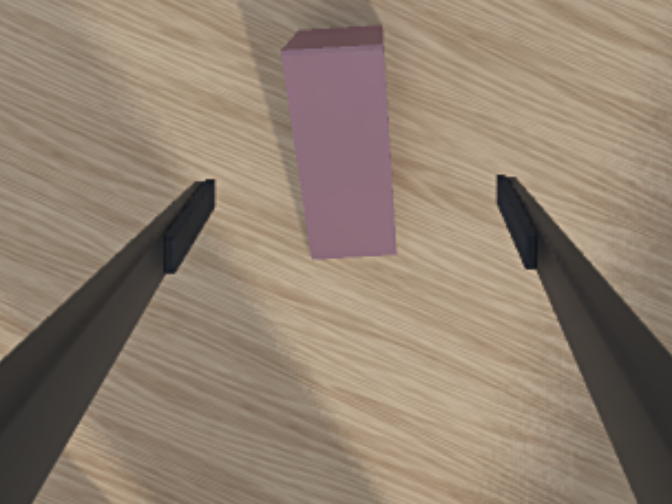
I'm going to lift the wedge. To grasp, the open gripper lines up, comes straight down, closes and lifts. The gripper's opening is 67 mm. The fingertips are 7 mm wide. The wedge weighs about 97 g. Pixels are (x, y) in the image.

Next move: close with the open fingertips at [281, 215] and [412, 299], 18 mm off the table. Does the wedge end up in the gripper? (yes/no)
no
